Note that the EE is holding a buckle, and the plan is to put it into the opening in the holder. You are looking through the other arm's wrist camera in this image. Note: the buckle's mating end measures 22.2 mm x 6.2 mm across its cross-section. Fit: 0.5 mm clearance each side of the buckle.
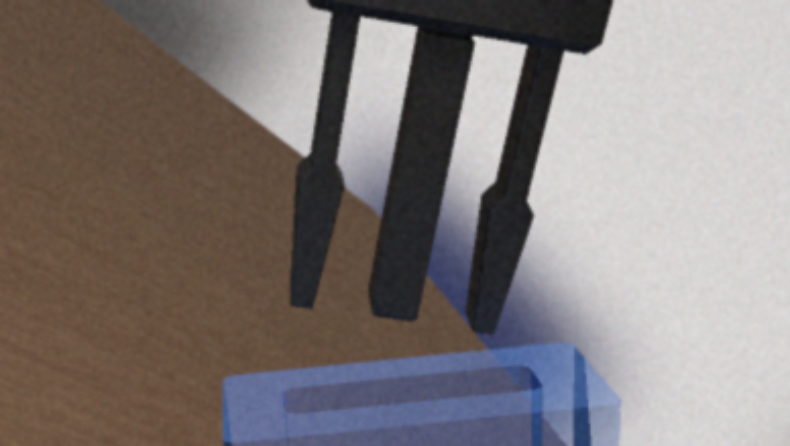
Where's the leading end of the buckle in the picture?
(391, 309)
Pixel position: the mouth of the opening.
(410, 388)
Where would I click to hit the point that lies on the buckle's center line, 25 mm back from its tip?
(444, 38)
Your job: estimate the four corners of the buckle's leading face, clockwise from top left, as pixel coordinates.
(289, 284), (485, 312), (495, 335), (290, 306)
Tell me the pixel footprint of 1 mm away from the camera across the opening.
3.7
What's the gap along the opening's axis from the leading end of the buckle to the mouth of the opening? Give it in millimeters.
4.2 mm
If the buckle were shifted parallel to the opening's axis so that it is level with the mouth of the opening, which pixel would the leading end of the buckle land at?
(393, 350)
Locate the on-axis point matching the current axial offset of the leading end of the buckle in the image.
(407, 344)
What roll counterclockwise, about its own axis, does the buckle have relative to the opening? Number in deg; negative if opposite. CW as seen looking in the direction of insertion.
-2
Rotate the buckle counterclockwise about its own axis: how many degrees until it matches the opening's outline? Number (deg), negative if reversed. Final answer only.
2
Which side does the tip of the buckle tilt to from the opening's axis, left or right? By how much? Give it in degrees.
Left, 14°
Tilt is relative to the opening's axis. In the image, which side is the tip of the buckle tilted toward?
Left
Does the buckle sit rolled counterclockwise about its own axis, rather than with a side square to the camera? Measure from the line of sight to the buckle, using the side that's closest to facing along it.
Yes
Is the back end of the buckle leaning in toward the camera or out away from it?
toward
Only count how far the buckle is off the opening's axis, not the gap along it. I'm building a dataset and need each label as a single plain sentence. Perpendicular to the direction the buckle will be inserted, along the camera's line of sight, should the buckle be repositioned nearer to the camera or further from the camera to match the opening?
It should be repositioned nearer to the camera.
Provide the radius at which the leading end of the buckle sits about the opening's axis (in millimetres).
11.8 mm
